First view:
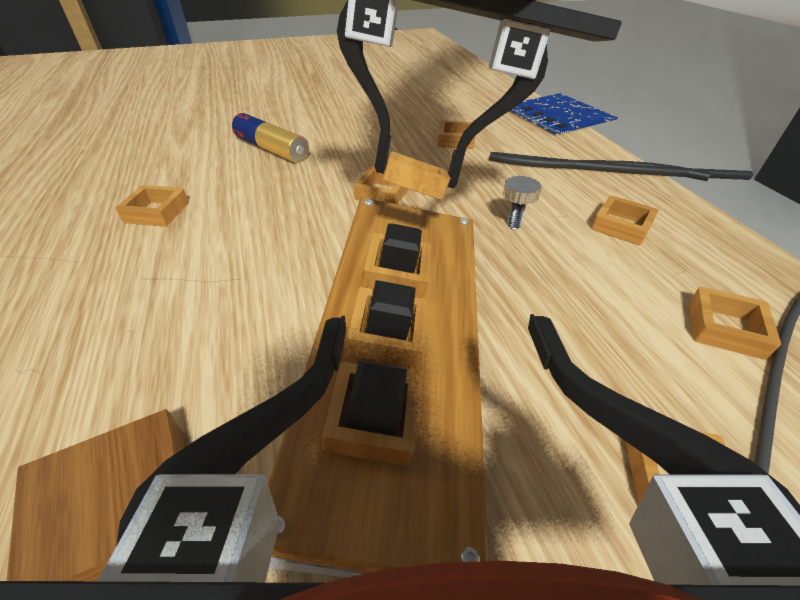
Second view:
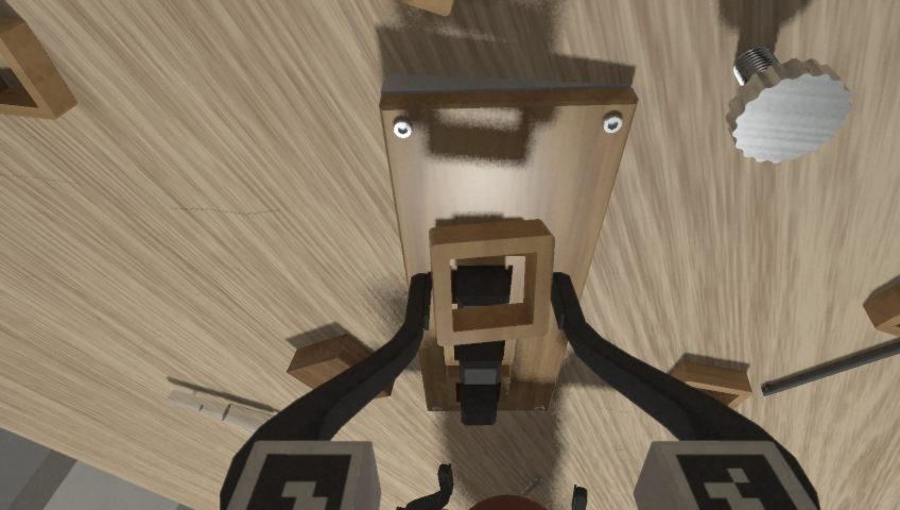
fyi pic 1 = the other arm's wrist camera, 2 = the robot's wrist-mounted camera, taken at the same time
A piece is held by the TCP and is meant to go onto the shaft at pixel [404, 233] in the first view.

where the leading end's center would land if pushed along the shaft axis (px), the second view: (485, 252)
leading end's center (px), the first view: (412, 185)

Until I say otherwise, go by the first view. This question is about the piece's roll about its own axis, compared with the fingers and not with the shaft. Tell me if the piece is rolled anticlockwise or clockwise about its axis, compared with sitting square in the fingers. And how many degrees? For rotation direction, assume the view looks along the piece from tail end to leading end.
anticlockwise, 1 degree
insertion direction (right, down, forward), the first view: [-0.16, 0.70, 0.69]
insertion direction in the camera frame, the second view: [0.01, -0.73, 0.68]
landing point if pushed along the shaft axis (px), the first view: (409, 198)
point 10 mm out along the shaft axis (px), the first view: (408, 213)
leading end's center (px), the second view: (486, 273)
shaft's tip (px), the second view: (482, 317)
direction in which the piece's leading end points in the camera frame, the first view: [-0.31, 0.86, 0.40]
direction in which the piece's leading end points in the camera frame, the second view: [-0.11, -0.45, 0.88]
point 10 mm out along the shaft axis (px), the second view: (483, 345)
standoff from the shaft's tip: 6.9 mm
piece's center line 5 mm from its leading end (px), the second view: (490, 283)
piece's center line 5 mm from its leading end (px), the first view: (416, 174)
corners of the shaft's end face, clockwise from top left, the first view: (392, 223), (418, 228), (416, 243), (389, 238)

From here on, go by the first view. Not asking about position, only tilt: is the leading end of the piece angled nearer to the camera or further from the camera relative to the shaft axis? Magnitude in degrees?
nearer, 20 degrees

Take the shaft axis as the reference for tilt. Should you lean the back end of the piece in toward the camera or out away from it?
toward

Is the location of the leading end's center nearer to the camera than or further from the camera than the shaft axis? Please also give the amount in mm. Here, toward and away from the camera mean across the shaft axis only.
further, 28.2 mm

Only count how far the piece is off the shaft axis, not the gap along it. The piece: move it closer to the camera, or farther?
Closer

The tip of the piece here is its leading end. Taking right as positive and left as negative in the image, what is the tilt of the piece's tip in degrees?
-7°

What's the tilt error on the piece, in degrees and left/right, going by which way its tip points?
7° left

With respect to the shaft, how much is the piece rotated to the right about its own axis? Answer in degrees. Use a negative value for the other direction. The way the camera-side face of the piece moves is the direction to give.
-1

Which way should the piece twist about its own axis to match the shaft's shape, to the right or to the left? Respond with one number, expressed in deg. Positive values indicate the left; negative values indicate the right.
-1

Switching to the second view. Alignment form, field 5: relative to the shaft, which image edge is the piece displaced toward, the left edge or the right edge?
Right edge

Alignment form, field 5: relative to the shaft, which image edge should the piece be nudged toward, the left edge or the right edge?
Left edge
